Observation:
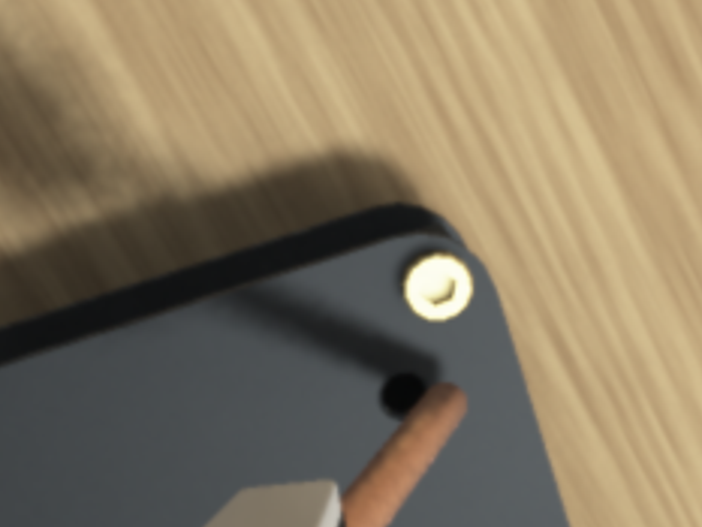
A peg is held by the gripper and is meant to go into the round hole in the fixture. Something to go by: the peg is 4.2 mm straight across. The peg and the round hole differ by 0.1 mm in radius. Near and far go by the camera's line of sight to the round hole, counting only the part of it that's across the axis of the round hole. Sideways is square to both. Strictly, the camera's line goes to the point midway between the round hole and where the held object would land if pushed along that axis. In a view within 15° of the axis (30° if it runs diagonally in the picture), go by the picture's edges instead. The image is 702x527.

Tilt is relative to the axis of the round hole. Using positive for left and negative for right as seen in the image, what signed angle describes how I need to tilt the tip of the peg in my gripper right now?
19°
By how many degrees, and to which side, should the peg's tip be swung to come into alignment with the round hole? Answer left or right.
19 degrees, left
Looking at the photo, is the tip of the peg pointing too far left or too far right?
It's pointing too far right.
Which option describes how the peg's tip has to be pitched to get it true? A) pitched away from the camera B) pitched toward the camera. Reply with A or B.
B
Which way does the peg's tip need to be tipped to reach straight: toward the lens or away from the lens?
Toward the lens, by 10°.
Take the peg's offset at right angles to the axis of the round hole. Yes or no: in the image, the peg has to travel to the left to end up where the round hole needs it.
Yes
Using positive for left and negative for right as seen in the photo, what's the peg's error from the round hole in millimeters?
-3.3 mm
